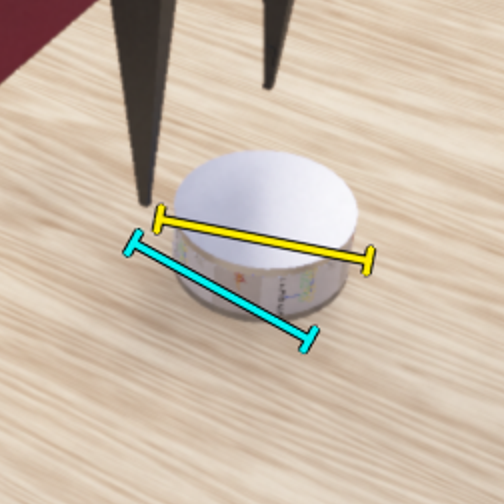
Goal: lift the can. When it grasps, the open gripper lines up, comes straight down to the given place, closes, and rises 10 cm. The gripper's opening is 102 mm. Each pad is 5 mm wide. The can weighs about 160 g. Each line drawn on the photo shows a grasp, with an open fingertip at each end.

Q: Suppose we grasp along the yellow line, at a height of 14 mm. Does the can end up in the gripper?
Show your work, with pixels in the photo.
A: Open fingertips: (159, 219) and (368, 260)
Way in: clear.
The fingers overlap it by 21 mm from their tips.
Width at the pads: 84 mm
Once gripped, the pads press on it head-on.
Weight: about 160 g
Center of mass: (262, 234), 1 mm horizontally from the middle of where it's gripped
The pads can hold that.
Answer: Yes
